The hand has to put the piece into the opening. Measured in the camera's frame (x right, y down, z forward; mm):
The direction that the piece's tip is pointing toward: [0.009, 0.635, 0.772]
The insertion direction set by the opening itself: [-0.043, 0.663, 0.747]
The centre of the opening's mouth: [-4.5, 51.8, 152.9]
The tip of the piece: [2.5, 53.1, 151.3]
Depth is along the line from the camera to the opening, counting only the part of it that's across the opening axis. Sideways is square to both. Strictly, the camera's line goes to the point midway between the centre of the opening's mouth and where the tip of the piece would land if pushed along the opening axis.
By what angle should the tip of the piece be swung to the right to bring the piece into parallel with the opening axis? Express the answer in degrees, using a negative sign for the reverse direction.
-3
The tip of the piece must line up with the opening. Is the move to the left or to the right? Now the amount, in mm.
7 mm left
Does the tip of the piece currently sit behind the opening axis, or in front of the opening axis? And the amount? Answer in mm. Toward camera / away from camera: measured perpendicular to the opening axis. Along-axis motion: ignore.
1 mm in front
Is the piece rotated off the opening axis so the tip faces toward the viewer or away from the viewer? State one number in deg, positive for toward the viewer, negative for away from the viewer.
-2
